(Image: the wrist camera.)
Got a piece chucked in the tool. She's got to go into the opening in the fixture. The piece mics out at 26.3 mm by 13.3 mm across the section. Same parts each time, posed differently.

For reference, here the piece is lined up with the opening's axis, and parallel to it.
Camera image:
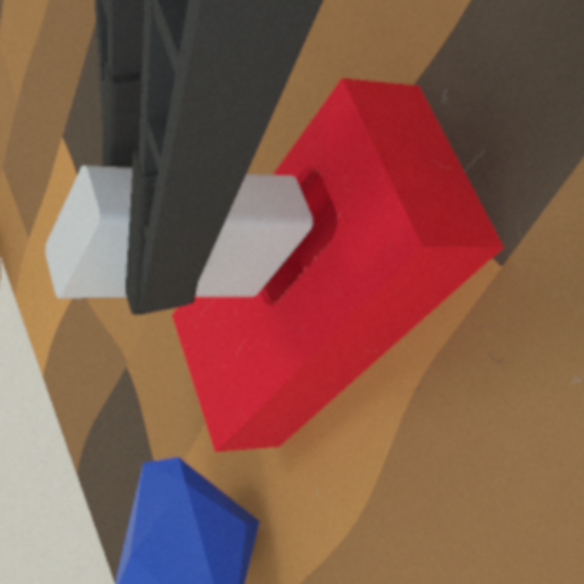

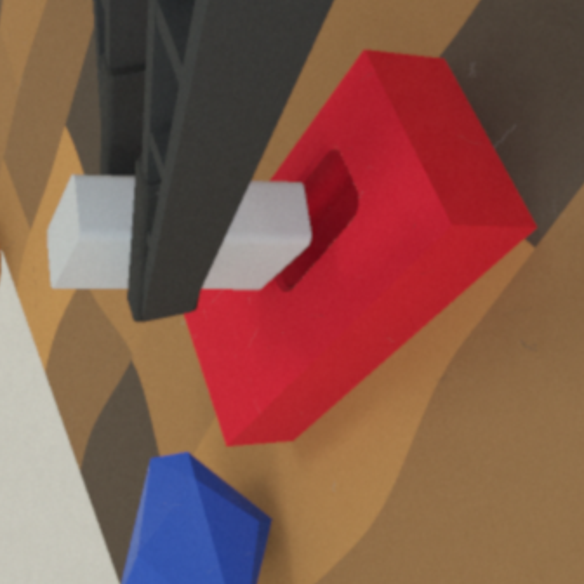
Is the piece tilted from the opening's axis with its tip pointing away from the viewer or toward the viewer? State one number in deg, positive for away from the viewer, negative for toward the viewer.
-9
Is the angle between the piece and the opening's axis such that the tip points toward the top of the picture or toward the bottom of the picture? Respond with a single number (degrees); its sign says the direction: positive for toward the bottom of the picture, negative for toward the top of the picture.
0
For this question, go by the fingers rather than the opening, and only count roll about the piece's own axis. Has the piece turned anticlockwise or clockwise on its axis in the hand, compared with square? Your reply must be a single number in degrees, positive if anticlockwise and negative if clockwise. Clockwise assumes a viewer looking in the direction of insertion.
-13
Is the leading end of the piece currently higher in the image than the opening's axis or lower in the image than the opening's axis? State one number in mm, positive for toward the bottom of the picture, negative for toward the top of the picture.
4
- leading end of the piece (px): (278, 238)
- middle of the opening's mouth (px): (306, 220)
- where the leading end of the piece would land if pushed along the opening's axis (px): (291, 238)
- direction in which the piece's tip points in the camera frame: [0.97, -0.02, 0.24]

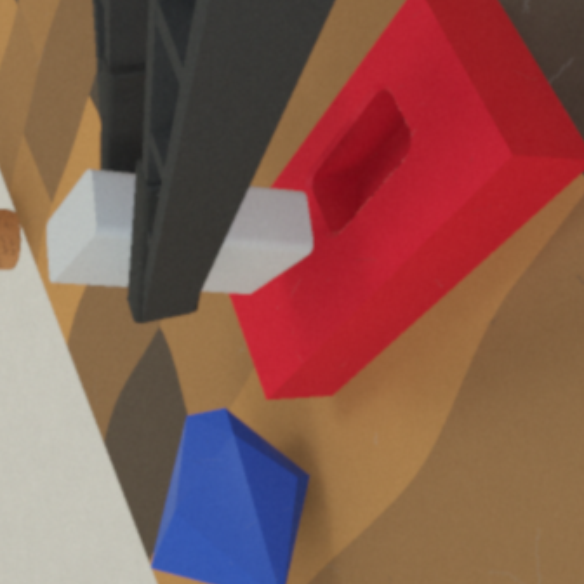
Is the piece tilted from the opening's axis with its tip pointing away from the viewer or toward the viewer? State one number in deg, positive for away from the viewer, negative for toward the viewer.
-2
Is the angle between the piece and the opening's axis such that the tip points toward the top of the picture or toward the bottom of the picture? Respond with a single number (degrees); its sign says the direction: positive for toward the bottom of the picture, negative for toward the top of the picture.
3
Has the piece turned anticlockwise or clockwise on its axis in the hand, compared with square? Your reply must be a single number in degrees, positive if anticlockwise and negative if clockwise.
-14
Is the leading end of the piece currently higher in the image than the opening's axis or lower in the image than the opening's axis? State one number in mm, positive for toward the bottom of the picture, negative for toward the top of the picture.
17
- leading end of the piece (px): (274, 245)
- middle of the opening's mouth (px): (354, 164)
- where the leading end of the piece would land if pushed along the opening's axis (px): (315, 245)
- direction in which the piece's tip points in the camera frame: [0.94, 0.02, 0.35]

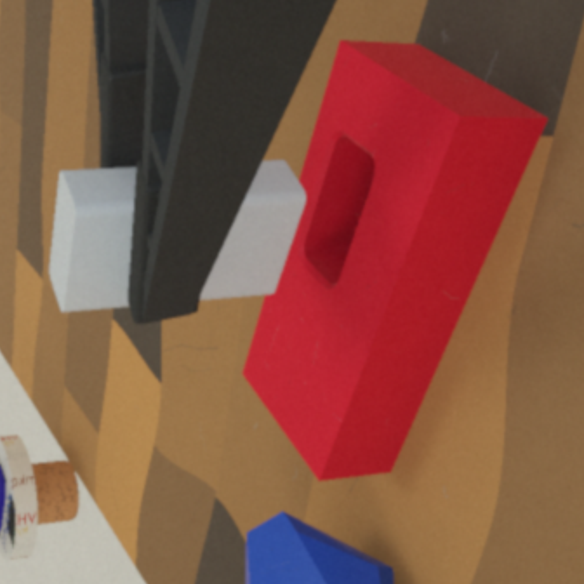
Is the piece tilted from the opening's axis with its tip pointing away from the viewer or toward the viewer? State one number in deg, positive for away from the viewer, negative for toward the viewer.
-4
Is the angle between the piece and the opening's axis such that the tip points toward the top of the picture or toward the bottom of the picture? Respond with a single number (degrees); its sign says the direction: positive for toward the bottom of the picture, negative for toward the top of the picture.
-2
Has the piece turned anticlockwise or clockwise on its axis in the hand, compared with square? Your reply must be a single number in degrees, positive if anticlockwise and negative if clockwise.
14
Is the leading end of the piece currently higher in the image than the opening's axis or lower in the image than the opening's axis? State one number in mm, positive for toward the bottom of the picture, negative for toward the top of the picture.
3
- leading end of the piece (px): (276, 228)
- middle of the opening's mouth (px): (333, 211)
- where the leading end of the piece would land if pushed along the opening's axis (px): (330, 227)
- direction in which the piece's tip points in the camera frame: [0.97, -0.10, 0.24]

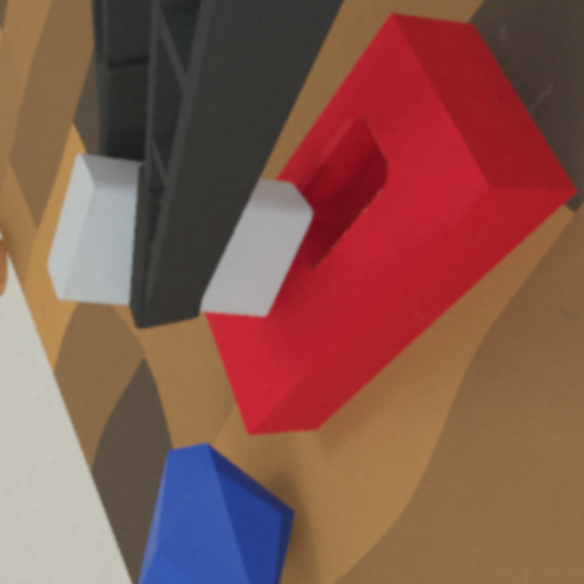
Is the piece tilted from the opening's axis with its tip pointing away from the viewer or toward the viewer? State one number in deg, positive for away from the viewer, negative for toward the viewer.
-4
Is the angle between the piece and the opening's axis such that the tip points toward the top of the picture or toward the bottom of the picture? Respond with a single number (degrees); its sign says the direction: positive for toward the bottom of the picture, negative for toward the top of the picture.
5
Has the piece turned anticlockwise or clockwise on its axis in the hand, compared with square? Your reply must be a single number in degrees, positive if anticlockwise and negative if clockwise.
20
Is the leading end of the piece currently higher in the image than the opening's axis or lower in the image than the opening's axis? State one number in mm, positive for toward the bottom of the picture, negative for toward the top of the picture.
11
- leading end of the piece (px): (276, 250)
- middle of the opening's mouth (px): (331, 195)
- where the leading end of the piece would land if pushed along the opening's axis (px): (288, 250)
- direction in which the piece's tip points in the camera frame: [0.94, 0.05, 0.33]

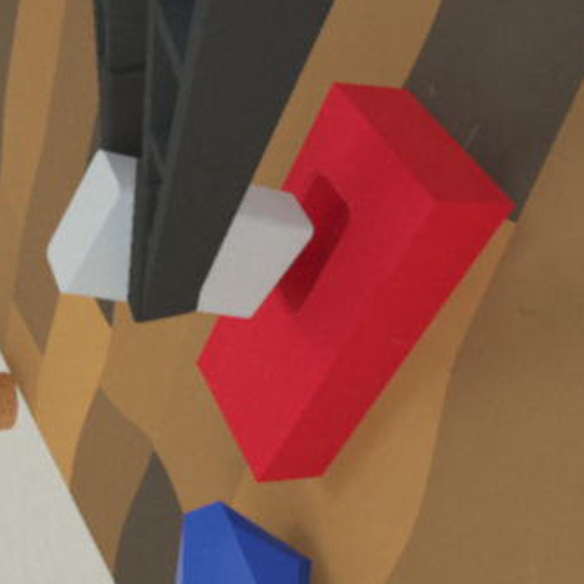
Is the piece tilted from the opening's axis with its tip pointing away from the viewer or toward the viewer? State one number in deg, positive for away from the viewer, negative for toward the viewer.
6
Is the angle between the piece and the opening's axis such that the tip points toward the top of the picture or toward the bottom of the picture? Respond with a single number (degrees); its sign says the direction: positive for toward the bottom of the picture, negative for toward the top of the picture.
8
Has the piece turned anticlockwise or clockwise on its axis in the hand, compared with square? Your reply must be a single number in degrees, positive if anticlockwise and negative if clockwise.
11
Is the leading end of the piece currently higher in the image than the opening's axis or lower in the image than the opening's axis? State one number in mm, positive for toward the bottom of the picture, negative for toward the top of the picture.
3
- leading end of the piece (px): (267, 256)
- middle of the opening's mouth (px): (303, 244)
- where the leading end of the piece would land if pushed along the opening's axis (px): (306, 257)
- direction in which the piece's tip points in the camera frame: [0.87, 0.08, 0.48]

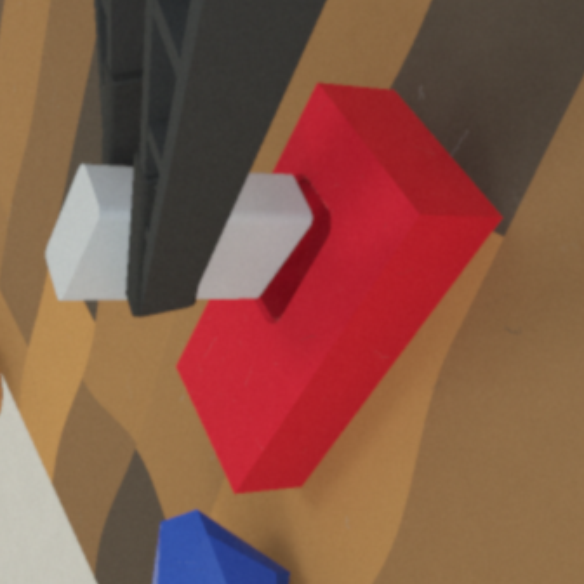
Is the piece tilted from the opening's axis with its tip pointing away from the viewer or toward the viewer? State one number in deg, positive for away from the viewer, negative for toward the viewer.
0
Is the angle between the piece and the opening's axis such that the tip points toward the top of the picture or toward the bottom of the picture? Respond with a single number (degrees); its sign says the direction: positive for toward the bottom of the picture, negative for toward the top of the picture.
0
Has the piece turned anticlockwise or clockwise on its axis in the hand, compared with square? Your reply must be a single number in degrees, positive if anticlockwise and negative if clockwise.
4
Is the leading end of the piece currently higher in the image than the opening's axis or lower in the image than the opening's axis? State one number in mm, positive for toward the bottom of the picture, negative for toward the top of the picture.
-3
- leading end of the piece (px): (271, 238)
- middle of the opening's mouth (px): (285, 251)
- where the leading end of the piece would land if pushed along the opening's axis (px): (280, 238)
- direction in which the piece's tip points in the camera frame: [0.92, -0.04, 0.38]

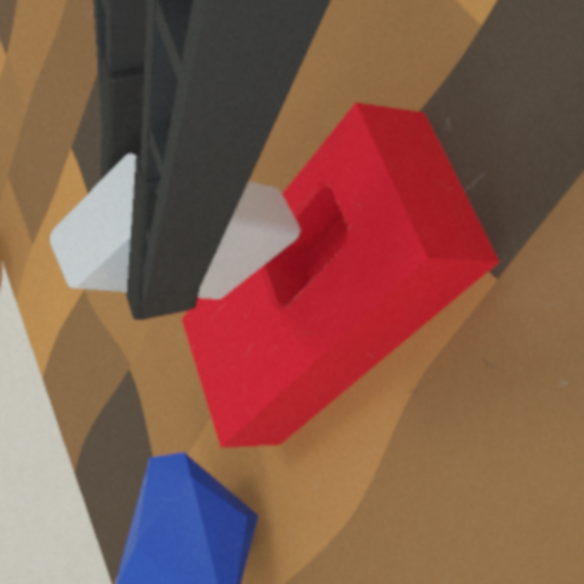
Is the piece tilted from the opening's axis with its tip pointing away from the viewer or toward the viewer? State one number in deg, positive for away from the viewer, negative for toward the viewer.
20
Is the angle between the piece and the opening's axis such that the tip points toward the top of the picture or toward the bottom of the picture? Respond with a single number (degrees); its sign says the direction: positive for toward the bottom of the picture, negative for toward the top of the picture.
3
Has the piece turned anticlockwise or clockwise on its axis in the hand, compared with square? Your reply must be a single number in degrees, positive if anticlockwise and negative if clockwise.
1
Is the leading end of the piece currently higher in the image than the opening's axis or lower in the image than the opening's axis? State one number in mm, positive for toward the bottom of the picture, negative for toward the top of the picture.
0
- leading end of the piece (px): (244, 244)
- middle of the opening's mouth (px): (300, 248)
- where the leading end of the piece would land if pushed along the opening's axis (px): (302, 248)
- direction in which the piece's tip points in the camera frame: [0.71, -0.01, 0.70]
